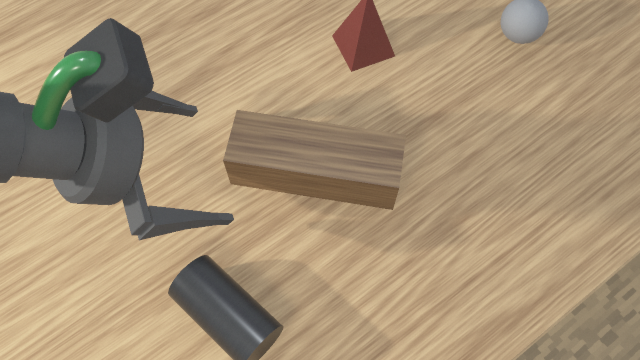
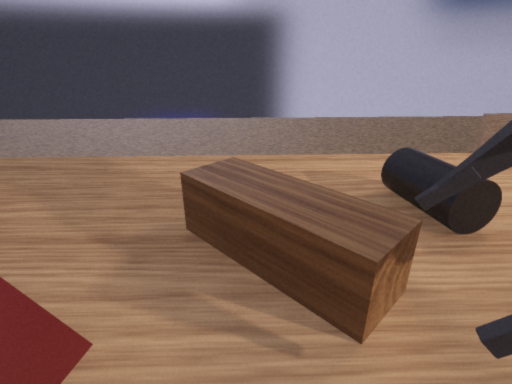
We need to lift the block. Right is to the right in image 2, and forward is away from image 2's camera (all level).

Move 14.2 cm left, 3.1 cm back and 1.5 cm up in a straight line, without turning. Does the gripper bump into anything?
Yes
